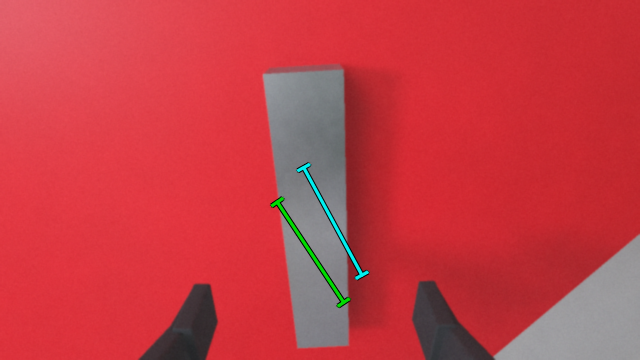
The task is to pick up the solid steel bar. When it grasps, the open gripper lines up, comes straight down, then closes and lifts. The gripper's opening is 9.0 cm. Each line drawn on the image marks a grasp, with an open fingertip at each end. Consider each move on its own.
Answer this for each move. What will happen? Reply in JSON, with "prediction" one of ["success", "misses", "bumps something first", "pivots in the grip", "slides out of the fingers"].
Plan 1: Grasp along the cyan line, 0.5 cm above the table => {"prediction": "bumps something first"}
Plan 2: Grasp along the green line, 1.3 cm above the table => {"prediction": "bumps something first"}
